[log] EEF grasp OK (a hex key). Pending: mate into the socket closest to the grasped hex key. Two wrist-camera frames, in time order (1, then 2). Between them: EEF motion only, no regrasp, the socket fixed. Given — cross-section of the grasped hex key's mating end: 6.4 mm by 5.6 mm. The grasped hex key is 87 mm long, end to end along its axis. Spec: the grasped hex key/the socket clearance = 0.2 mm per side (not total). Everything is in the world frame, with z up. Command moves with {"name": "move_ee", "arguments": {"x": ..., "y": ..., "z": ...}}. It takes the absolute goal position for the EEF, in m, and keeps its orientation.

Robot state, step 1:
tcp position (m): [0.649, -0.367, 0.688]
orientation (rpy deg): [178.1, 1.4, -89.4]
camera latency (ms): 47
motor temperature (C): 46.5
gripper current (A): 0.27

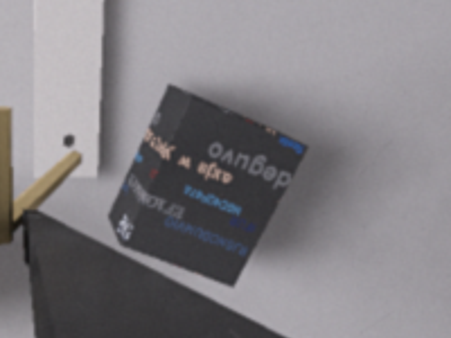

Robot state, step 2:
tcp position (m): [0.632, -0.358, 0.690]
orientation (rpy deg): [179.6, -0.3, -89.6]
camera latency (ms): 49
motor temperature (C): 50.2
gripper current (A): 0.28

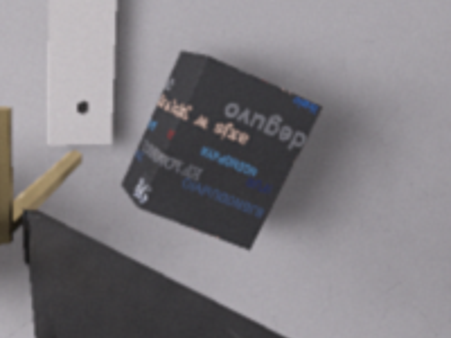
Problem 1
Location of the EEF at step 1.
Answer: [0.649, -0.367, 0.688]
